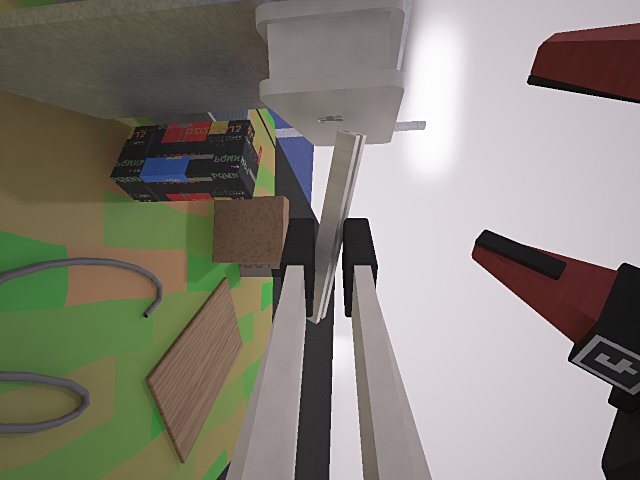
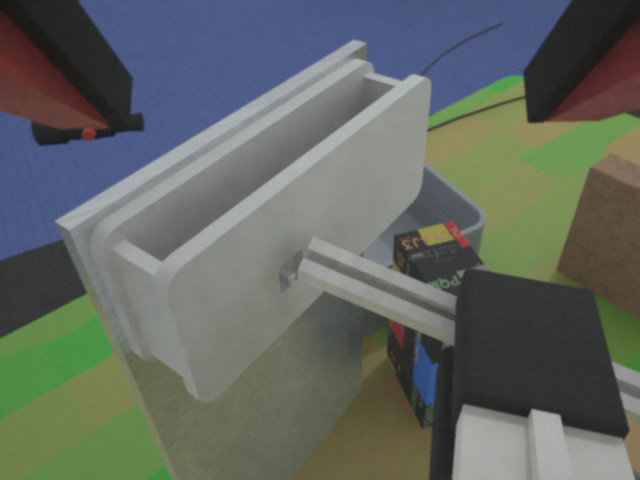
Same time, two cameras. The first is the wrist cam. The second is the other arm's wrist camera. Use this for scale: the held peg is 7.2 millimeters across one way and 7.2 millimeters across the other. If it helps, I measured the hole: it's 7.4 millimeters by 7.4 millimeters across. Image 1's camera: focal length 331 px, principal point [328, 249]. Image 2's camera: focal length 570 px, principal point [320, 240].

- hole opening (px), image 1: [329, 119]
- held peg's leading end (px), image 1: [352, 133]
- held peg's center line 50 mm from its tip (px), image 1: [324, 263]
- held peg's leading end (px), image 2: [305, 258]
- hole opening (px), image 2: [292, 272]
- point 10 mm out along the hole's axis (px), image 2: [330, 292]
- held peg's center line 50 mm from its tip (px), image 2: [548, 361]
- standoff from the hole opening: 0.50 cm
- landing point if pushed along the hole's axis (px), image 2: [286, 249]
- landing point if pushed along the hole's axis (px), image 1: [351, 117]
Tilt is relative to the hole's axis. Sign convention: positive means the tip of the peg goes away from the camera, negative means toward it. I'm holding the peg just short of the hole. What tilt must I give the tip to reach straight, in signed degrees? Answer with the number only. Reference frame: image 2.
22
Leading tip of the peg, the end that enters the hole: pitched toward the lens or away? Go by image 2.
Toward the lens
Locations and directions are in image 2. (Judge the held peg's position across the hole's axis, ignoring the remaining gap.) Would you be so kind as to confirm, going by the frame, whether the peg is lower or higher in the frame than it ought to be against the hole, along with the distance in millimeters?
Higher, 3.7 mm
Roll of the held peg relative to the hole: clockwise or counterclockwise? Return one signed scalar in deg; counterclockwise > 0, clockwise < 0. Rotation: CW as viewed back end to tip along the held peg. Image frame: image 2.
+23
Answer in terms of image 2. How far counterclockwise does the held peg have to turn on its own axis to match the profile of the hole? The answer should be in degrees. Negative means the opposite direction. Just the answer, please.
-23
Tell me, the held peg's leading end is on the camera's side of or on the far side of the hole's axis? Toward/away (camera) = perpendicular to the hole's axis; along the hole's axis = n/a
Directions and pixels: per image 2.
camera's side
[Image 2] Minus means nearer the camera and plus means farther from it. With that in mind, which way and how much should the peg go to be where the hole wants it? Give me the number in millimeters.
+6.4 mm
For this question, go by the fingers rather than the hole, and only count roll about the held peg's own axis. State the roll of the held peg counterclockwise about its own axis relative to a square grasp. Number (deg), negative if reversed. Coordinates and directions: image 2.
+33
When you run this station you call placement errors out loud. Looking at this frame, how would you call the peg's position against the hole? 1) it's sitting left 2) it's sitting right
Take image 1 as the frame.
2
